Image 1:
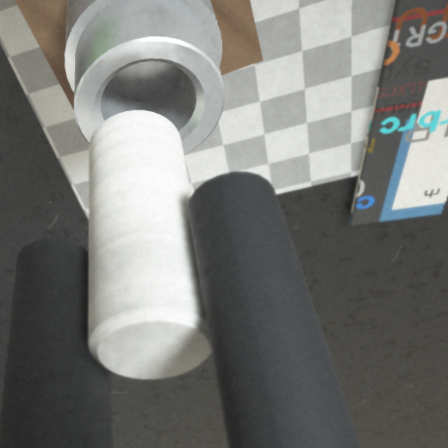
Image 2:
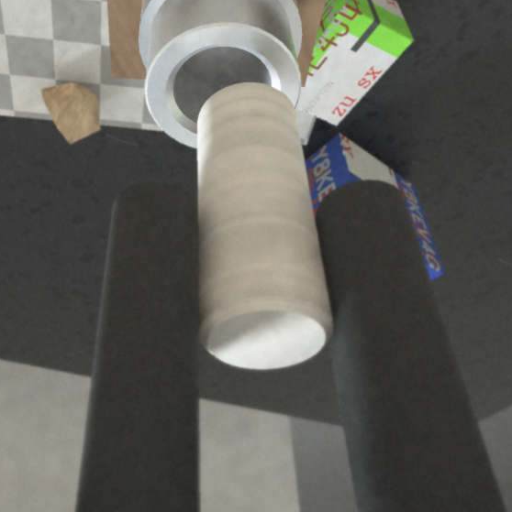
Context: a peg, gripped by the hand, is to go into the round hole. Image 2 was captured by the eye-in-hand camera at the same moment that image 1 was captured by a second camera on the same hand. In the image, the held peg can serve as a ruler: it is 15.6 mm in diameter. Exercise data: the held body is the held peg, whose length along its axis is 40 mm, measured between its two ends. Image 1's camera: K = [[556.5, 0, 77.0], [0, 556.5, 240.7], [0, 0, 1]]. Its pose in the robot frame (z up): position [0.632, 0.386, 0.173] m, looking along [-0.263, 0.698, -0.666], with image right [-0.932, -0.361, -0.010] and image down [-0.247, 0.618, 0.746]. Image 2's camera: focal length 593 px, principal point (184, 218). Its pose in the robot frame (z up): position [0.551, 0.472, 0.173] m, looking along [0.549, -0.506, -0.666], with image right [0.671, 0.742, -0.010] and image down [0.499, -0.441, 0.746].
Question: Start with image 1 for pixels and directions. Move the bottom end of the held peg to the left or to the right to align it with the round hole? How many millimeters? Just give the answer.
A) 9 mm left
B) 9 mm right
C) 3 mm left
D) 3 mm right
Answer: D

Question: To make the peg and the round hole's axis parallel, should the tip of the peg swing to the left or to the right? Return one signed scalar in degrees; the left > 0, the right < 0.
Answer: 0

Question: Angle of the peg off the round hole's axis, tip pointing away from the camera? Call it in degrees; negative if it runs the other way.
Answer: 1

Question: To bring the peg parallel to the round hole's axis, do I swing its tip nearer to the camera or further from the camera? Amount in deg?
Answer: 1° nearer

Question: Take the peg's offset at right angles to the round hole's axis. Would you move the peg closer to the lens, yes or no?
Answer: Yes
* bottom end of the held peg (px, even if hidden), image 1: (134, 145)
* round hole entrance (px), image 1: (148, 108)
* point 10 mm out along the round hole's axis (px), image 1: (153, 144)
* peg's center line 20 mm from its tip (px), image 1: (142, 230)
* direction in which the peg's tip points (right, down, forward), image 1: [0.01, -0.74, 0.67]
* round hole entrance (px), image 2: (222, 94)
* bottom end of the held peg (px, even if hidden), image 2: (246, 118)
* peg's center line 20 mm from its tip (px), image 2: (254, 211)
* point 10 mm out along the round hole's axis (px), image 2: (224, 132)
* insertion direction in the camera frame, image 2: [0.01, -0.75, 0.67]
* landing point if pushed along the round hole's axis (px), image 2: (243, 90)
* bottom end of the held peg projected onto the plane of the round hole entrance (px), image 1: (131, 119)

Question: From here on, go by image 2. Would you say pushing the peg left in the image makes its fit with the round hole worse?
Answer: No

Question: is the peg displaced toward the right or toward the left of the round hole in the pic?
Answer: toward the right
